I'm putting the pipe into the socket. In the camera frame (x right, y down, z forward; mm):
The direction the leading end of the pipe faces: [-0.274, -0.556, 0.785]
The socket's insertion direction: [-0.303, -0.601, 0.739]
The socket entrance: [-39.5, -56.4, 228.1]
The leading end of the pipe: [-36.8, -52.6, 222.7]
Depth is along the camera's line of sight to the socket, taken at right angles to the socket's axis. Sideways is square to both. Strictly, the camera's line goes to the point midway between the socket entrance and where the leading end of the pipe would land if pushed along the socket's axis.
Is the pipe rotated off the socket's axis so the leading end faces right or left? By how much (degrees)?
1 degree right

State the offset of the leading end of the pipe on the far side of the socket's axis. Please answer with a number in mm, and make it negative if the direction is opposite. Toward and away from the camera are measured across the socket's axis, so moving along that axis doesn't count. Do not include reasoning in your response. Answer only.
-0.3

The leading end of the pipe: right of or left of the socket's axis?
right

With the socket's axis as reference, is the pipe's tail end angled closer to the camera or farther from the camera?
closer
